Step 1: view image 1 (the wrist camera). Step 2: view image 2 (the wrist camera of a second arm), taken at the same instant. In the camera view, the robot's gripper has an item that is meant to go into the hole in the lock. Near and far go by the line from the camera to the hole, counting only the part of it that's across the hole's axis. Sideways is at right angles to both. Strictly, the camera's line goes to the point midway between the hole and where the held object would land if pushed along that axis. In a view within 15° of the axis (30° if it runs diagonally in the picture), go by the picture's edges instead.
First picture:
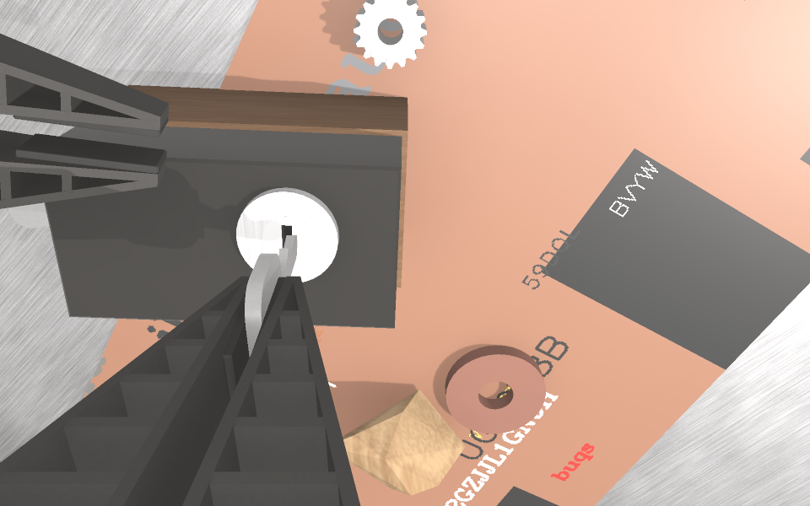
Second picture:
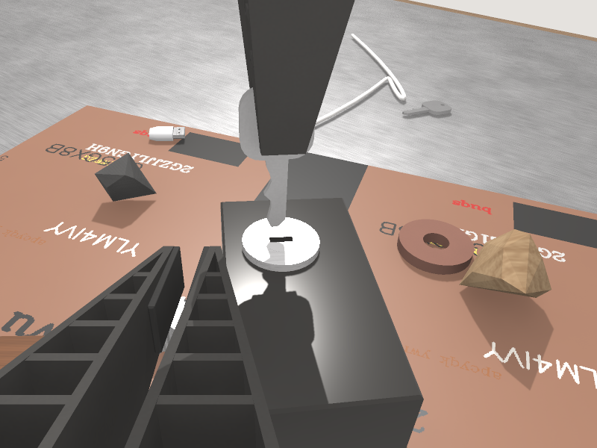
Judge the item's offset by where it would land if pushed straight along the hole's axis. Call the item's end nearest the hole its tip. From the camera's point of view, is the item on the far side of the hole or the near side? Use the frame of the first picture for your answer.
The near side

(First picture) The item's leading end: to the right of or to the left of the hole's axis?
Right

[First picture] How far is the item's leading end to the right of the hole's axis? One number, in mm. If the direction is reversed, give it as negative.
+1
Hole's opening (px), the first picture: [287, 239]
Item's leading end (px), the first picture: [293, 239]
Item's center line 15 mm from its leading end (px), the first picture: [284, 264]
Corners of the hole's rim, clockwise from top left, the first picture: [281, 225], [291, 225], [292, 253], [282, 252]
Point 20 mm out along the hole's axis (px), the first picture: [274, 273]
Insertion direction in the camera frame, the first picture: [0.00, -0.45, 0.89]
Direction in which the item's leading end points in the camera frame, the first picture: [-0.01, -0.44, 0.90]
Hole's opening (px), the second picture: [281, 239]
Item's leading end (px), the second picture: [274, 224]
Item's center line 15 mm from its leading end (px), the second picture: [275, 189]
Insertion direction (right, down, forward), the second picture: [-0.06, 0.80, 0.60]
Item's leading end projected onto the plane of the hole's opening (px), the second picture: [273, 235]
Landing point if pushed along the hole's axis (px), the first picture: [295, 231]

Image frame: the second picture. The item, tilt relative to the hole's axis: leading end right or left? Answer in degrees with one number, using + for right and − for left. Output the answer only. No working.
+0.4
